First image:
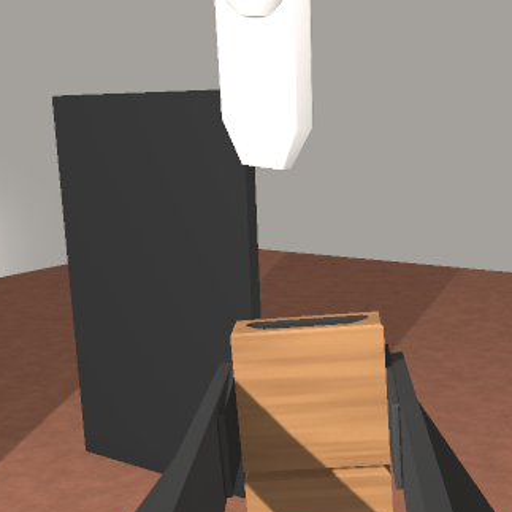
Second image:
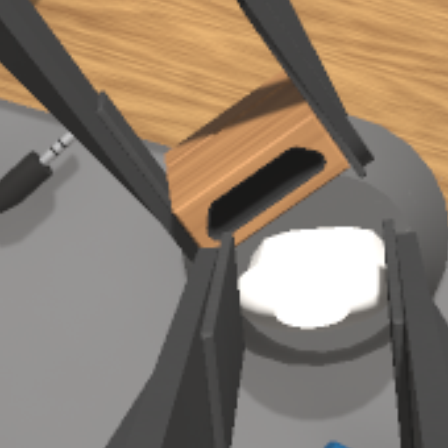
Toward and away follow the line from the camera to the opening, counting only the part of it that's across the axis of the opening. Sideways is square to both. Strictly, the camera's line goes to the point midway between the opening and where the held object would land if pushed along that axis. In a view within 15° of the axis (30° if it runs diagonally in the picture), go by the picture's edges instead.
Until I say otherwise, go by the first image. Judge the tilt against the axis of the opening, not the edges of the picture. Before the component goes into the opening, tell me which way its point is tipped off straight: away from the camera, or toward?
Away
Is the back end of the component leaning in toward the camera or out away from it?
toward
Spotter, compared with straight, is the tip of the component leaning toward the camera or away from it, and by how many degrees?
Away from the camera, 10°
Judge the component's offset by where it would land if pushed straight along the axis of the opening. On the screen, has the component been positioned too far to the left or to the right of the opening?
It has been positioned too far to the left.
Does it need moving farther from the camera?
No.
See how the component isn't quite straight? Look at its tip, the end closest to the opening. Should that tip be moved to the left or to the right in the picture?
Right
